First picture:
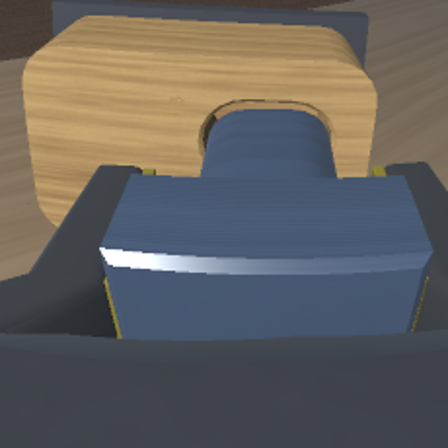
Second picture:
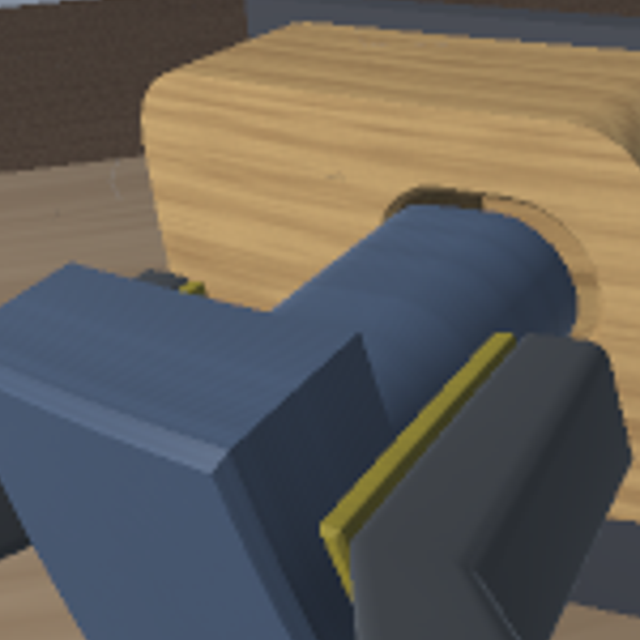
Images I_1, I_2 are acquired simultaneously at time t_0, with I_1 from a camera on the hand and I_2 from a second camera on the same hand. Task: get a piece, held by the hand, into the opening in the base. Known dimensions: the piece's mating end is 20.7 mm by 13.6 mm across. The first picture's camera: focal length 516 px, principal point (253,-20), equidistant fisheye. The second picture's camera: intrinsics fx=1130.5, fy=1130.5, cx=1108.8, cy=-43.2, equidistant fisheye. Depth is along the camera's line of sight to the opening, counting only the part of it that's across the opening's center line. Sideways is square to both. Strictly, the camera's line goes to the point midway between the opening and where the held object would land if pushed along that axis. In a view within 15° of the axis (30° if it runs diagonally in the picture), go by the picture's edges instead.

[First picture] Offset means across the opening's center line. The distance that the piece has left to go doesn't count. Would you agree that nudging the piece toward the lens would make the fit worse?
Yes
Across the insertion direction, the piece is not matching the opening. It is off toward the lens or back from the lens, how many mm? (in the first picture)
Toward the lens, 1 mm.
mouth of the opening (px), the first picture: (267,144)
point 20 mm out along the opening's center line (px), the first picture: (270,211)
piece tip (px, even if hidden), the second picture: (482,273)
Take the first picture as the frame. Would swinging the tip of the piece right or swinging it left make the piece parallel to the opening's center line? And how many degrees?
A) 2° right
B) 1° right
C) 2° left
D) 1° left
C
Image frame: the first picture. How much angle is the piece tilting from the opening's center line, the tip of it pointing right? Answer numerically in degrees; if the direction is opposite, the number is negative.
2
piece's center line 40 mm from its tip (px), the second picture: (196,553)
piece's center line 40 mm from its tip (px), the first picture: (265,325)
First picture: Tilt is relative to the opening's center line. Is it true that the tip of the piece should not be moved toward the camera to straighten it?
Yes
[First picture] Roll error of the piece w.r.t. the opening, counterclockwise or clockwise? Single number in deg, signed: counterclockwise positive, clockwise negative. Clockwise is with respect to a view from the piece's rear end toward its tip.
3
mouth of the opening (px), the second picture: (485,280)
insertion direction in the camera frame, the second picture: [0.00, -0.18, 0.98]
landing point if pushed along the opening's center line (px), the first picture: (269,139)
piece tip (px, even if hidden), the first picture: (269,141)
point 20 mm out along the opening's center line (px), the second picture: (364,390)
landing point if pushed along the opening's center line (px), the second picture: (485,270)
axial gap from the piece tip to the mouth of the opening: 0.001 m
